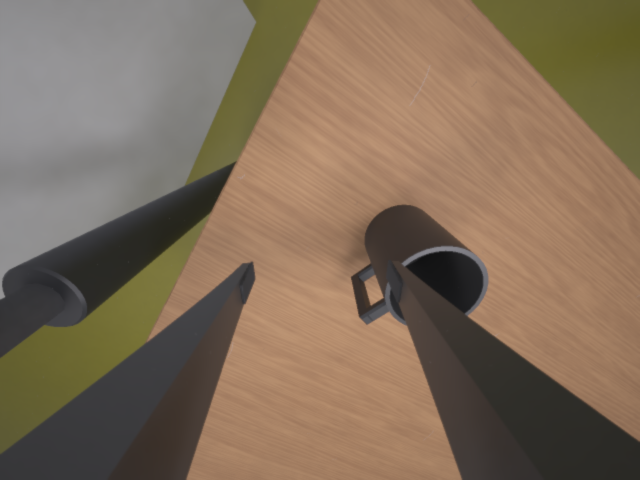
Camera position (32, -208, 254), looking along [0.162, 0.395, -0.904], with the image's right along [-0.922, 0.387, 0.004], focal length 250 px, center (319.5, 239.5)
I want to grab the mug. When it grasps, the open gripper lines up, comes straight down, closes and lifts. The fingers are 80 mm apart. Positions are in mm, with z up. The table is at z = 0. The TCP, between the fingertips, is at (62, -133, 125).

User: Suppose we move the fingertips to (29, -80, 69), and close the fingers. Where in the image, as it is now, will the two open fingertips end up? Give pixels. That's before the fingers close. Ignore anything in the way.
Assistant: (333, 270) and (425, 268)

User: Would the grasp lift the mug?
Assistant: Yes.
